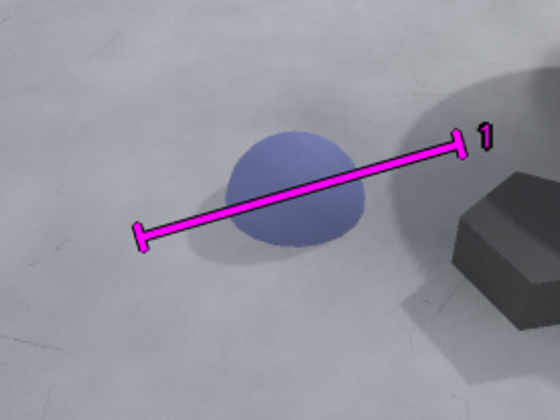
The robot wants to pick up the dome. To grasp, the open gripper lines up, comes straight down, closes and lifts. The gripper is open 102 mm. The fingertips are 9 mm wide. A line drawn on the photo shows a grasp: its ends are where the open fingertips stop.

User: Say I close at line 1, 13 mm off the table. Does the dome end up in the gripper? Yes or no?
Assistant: No
